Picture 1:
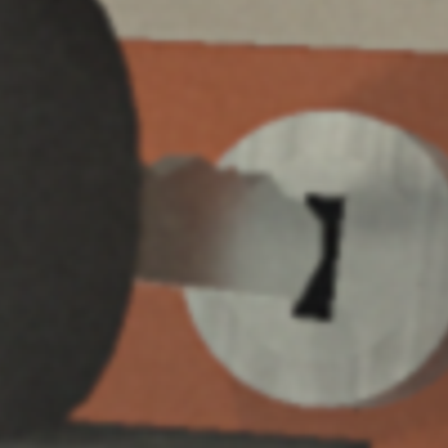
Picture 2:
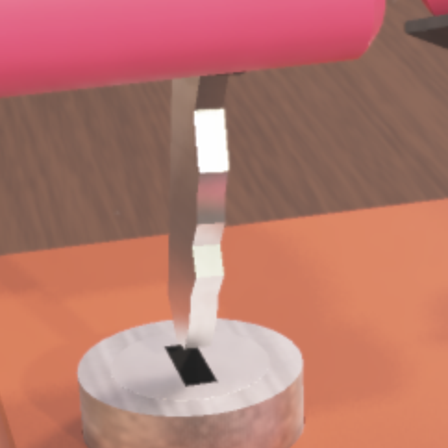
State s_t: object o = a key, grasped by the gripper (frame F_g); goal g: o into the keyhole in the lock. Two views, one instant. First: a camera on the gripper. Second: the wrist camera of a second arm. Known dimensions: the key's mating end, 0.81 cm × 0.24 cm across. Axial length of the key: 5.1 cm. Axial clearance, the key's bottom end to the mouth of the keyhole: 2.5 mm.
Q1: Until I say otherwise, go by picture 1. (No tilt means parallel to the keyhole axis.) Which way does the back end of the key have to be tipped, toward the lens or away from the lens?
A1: Toward the lens

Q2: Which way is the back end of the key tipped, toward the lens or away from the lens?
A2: Away from the lens

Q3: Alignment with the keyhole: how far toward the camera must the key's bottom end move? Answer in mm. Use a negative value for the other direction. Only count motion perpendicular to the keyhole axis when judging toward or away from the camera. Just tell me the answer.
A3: 0.3

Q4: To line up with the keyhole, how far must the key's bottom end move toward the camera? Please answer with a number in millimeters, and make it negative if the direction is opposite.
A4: 0.3

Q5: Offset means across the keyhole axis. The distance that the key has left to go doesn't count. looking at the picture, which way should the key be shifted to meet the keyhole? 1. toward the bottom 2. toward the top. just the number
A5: 1

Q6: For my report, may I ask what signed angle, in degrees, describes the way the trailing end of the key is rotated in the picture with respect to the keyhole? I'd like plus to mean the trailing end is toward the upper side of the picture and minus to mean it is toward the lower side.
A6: -2°

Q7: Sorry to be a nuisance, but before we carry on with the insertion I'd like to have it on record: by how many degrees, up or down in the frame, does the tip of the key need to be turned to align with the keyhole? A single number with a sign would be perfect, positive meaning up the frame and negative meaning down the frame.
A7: -2°
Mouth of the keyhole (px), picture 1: [318, 257]
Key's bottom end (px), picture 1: [303, 241]
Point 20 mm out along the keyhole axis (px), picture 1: [197, 230]
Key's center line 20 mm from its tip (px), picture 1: [152, 216]
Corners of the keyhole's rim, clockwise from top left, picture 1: [305, 192], [346, 196], [332, 323], [291, 318]
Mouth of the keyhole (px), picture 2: [190, 364]
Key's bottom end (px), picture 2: [193, 342]
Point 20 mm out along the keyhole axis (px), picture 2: [177, 146]
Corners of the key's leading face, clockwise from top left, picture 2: [176, 338], [202, 335], [210, 346], [184, 348]
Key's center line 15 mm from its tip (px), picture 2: [198, 176]
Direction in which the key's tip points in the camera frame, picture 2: [-0.06, 0.90, 0.43]
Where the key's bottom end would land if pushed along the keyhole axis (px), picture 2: [195, 367]
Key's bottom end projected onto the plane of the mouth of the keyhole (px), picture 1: [317, 244]
